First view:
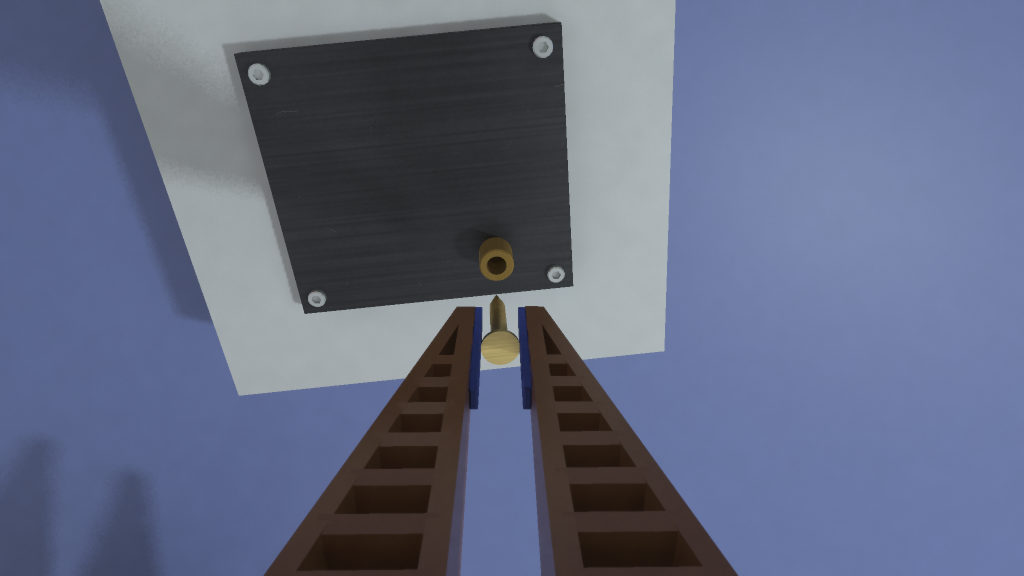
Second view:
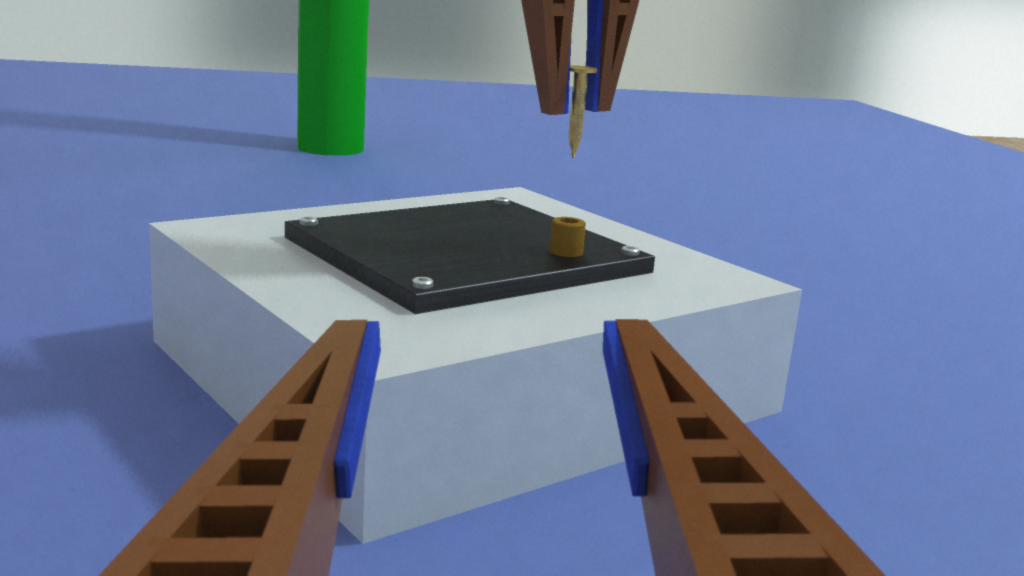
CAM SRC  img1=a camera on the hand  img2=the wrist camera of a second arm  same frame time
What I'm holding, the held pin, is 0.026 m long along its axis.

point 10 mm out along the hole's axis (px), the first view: (497, 280)
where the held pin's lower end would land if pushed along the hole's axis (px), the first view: (494, 266)
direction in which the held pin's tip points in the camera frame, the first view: [-0.06, -0.44, 0.90]
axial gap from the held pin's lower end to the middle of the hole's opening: 19.3 mm
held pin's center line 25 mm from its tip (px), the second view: (581, 72)
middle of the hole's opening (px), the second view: (569, 220)
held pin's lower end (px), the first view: (496, 296)
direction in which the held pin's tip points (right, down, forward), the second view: [-0.07, 0.95, 0.31]
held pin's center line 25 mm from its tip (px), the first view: (500, 345)
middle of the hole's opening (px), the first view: (496, 265)
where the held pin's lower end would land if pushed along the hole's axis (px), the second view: (567, 221)
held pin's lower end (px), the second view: (573, 157)
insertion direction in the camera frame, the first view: [-0.06, -0.44, 0.90]
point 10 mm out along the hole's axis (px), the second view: (572, 188)

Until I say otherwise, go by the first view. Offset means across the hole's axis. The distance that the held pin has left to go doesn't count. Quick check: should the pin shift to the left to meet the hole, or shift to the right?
It should shift to the right.
